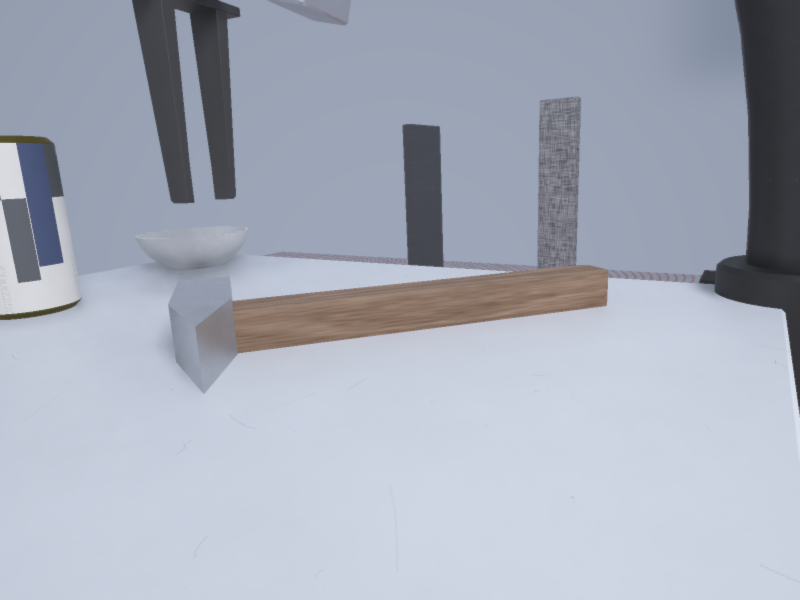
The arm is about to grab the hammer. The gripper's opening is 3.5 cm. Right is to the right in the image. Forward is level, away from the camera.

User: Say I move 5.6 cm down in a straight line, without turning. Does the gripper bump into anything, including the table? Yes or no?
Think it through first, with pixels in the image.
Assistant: Path of the gripper's tip: (205, 201) to (215, 283)
Height above the table: 7.4 cm to 1.8 cm
Nothing is in the way.
Answer: No
